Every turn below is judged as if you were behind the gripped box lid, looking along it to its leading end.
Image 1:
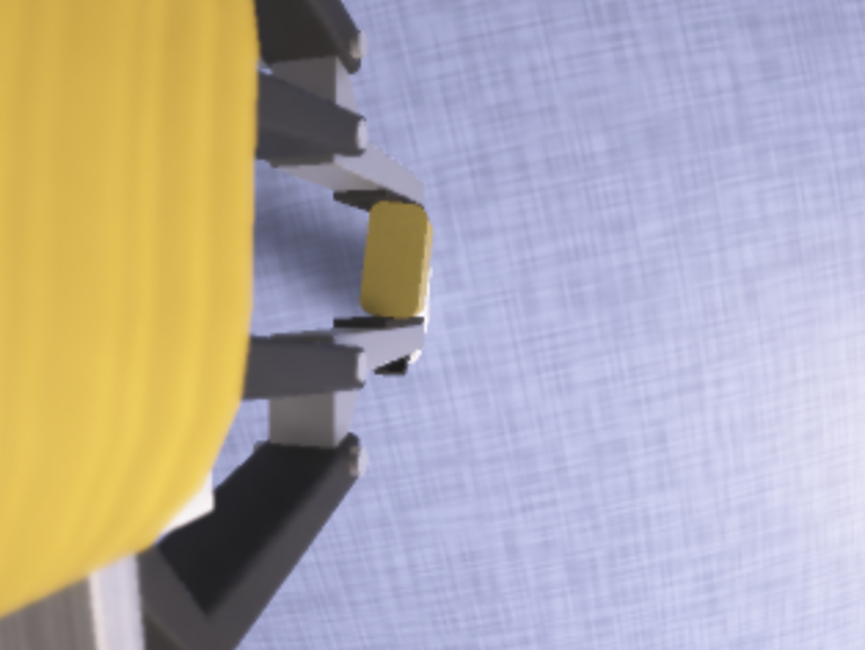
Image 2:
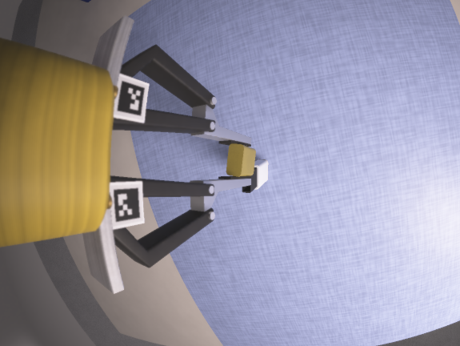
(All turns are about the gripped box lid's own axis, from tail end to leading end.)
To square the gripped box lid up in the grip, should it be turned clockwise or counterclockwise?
Counterclockwise
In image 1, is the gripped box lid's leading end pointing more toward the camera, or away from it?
Away
